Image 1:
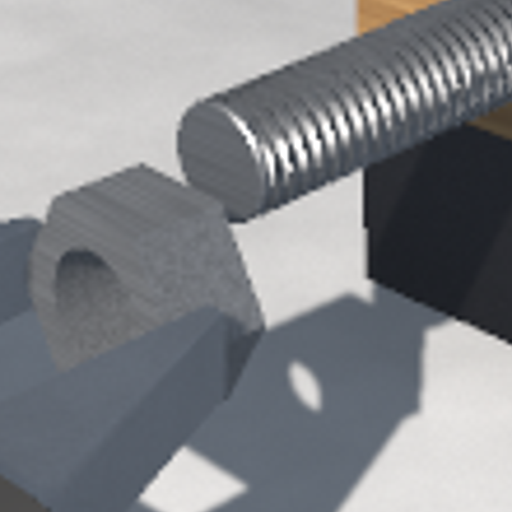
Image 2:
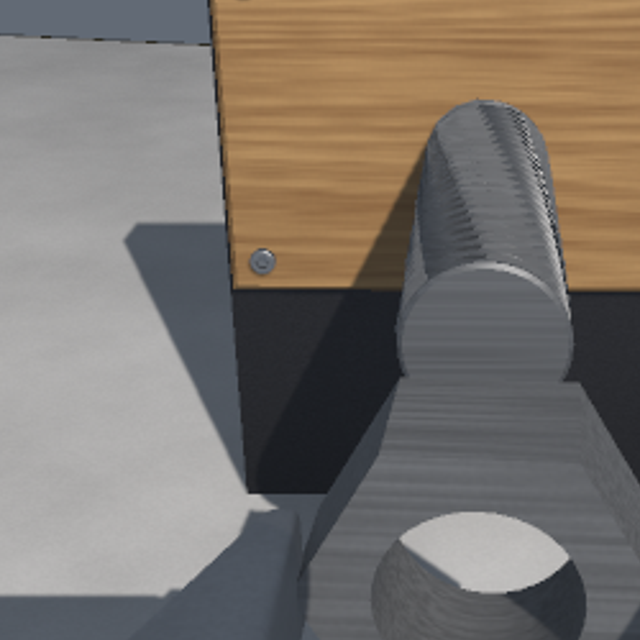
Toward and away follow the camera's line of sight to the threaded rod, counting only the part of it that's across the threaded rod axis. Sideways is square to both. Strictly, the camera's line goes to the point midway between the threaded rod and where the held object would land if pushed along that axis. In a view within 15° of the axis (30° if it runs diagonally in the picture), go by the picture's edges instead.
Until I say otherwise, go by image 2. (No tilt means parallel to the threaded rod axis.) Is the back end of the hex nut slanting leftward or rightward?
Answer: It slants leftward.
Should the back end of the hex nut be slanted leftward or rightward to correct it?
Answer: It should be slanted rightward.
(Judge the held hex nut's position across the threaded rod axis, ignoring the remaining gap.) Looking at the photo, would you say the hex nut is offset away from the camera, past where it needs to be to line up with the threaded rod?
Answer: Yes
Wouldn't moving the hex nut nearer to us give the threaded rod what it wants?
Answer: Yes
